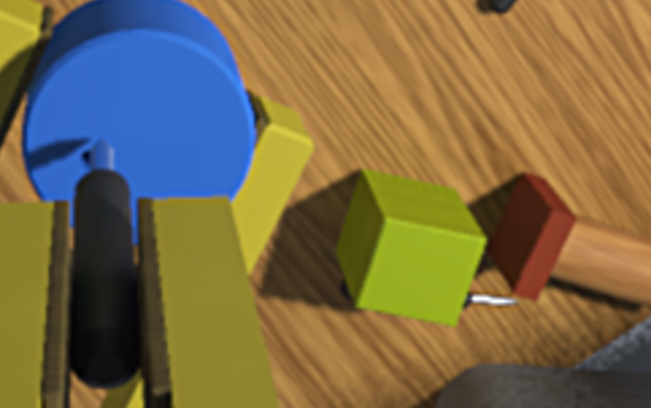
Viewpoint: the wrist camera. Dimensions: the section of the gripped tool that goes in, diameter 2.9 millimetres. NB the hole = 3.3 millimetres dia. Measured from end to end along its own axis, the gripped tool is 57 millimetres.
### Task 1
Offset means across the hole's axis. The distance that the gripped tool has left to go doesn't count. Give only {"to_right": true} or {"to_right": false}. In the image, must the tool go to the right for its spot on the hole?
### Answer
{"to_right": false}
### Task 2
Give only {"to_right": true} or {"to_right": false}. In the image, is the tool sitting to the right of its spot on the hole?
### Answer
{"to_right": true}
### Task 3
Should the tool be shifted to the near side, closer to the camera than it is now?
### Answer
No
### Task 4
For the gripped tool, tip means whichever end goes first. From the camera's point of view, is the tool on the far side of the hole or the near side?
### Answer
The near side
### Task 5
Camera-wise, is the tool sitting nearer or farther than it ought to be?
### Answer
nearer
